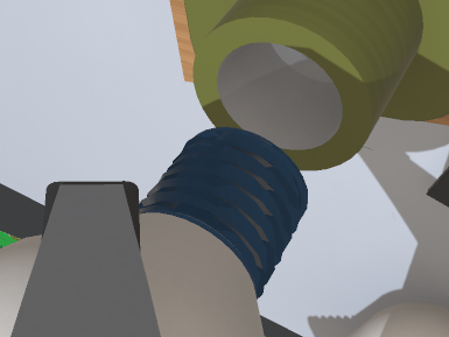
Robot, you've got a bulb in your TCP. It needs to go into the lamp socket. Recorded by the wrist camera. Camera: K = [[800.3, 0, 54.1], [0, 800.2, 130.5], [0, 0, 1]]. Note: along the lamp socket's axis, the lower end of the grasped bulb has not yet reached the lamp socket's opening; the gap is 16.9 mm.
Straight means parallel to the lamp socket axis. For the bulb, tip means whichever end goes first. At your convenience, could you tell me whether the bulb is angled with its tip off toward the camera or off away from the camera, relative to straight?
Away

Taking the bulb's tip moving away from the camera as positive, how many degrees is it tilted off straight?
3°

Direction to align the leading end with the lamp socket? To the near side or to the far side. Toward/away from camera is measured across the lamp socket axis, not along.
far side

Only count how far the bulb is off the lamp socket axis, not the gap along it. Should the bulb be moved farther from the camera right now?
Yes

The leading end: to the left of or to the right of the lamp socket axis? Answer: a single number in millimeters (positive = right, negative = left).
2.5

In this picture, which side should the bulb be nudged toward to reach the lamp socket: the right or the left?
It should be nudged toward the left.

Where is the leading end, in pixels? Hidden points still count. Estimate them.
(244, 179)

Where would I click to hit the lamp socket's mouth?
(277, 98)

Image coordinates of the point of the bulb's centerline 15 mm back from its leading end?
(190, 260)

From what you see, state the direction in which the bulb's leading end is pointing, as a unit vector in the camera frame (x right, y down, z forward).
[0.55, -0.57, 0.61]

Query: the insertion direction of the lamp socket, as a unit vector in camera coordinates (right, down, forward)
[0.56, -0.60, 0.57]

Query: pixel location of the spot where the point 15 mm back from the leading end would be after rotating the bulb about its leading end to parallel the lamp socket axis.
(187, 262)

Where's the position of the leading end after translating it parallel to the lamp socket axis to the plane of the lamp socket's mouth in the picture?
(297, 100)

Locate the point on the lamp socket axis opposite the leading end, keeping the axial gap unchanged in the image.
(222, 175)

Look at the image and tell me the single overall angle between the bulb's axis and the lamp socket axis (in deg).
3 deg
